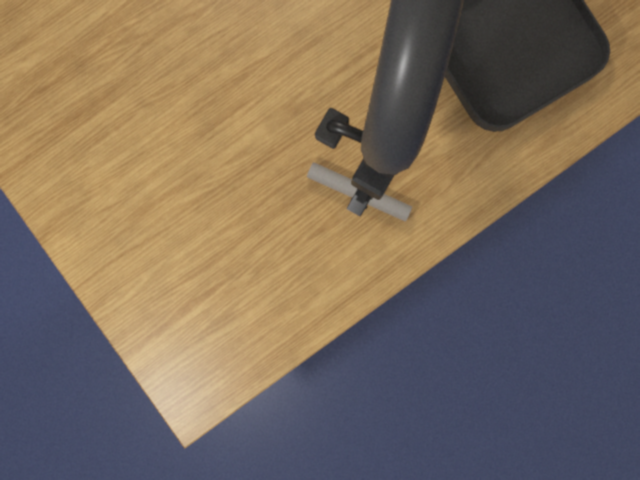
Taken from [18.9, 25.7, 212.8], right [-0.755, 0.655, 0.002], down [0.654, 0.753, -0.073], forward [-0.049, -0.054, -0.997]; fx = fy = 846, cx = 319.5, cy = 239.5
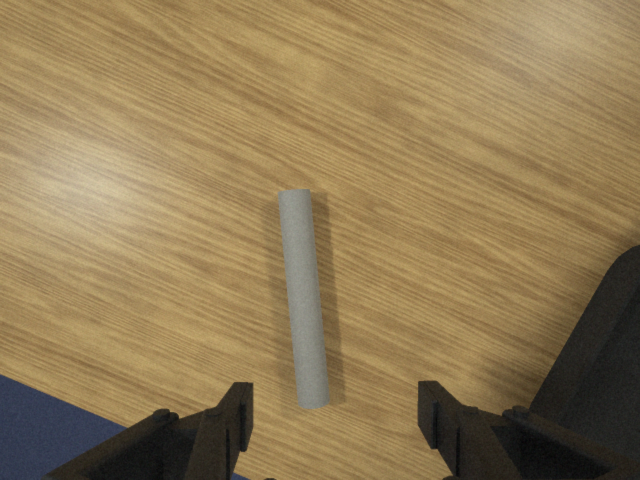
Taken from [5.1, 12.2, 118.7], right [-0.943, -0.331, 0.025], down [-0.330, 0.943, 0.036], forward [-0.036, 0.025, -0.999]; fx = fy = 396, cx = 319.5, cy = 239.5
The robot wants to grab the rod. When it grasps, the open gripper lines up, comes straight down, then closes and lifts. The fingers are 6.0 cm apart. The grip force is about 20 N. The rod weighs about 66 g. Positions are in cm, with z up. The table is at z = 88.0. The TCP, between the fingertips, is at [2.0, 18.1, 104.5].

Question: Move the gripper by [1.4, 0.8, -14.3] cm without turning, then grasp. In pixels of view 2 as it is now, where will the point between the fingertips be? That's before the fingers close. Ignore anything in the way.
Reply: [300, 319]

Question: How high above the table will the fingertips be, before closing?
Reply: 2.1 cm

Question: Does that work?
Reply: No
